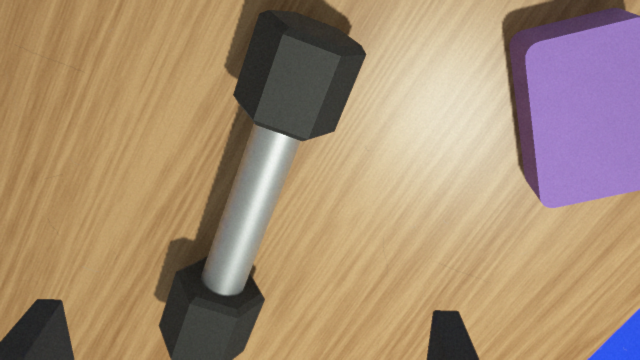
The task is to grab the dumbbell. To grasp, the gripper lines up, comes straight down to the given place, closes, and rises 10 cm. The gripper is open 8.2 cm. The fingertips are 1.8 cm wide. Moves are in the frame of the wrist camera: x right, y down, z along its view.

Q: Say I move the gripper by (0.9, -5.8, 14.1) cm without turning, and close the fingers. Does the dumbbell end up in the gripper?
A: No

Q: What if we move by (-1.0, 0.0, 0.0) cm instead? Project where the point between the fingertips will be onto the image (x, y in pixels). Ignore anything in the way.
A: (204, 337)

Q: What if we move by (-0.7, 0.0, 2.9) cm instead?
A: (235, 308)

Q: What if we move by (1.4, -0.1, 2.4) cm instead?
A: (311, 310)
